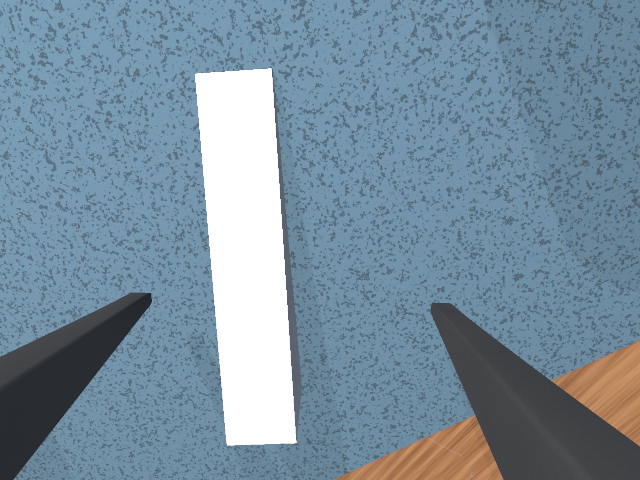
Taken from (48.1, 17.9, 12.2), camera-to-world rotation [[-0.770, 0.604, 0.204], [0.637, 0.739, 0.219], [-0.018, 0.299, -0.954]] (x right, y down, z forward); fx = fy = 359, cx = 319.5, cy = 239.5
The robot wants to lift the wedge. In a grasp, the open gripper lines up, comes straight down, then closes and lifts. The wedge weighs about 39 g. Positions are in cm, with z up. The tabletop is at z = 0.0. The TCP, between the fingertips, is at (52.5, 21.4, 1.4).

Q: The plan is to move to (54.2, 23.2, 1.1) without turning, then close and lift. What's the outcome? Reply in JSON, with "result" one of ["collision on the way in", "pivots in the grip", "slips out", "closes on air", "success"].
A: {"result": "success"}
